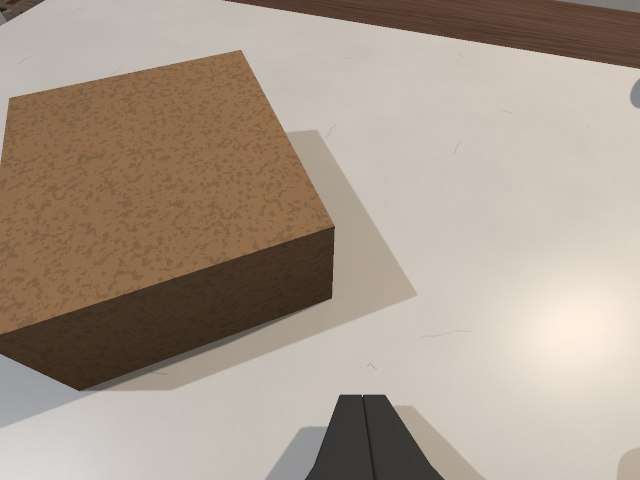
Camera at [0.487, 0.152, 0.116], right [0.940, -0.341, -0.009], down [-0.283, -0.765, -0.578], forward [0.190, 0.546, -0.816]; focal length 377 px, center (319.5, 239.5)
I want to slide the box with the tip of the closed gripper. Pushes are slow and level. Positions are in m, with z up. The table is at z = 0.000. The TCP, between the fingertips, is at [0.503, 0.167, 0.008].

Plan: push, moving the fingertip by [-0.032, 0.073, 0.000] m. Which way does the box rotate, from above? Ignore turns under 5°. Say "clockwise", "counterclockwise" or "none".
none
